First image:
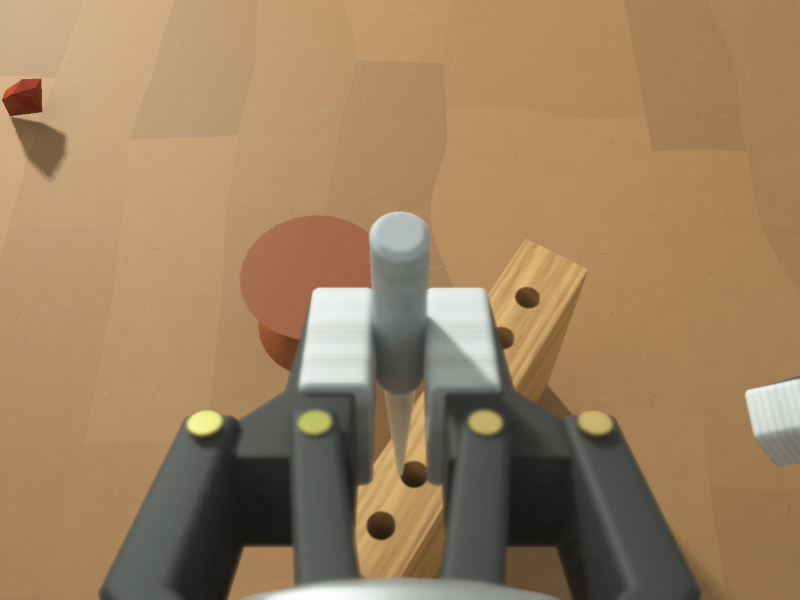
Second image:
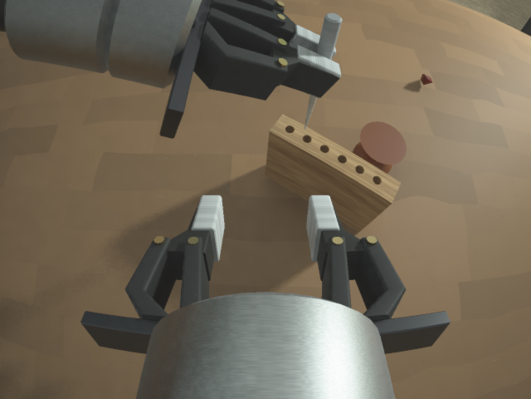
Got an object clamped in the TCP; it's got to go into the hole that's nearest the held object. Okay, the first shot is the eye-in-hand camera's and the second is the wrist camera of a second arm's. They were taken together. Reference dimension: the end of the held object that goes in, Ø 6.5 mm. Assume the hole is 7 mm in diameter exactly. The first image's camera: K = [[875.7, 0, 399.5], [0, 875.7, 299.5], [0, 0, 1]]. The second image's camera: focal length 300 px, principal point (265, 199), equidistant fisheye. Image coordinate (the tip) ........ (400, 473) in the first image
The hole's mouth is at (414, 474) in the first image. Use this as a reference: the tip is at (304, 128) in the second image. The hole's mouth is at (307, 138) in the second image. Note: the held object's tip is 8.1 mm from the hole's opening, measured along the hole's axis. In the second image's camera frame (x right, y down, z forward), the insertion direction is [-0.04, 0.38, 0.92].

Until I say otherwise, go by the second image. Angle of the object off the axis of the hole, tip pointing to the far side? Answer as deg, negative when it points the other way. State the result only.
-1

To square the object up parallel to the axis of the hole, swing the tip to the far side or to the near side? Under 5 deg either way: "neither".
neither

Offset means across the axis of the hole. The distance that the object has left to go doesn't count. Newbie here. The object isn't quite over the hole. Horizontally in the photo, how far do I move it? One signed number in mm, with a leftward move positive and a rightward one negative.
-3.6 mm

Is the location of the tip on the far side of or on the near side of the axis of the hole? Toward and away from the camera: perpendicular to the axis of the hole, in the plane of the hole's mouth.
Far side

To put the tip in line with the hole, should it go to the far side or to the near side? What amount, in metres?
0.0026 m to the near side
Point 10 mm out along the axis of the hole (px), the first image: (415, 459)
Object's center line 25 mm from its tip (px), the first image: (400, 430)
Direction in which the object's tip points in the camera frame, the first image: [0.00, 0.53, 0.85]
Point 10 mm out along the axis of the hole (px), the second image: (309, 131)
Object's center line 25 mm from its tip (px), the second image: (310, 105)
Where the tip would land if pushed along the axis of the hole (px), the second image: (303, 134)
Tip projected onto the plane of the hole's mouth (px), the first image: (399, 485)
